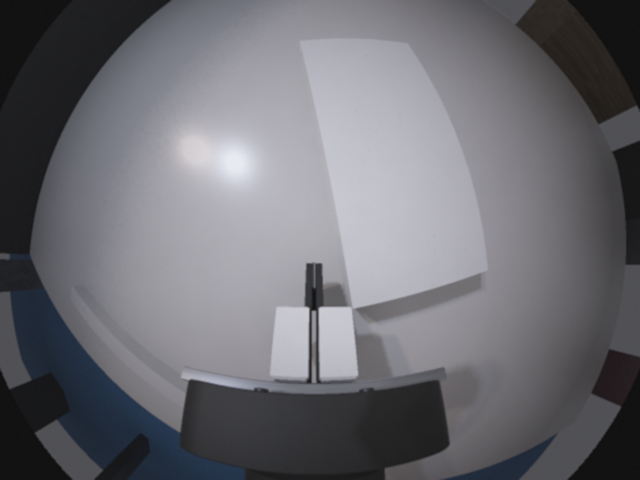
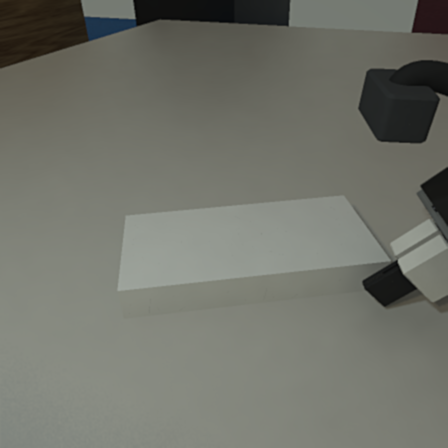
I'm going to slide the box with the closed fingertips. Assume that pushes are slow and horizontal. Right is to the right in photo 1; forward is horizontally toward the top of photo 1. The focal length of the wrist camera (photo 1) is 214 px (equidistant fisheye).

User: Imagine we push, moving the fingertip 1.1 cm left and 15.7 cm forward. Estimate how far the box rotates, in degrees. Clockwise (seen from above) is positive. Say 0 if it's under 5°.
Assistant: 0

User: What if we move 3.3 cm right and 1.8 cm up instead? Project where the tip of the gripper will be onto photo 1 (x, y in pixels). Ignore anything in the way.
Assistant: [383, 278]

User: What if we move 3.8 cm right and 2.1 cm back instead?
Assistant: [380, 310]

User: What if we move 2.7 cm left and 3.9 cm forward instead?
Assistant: [266, 206]
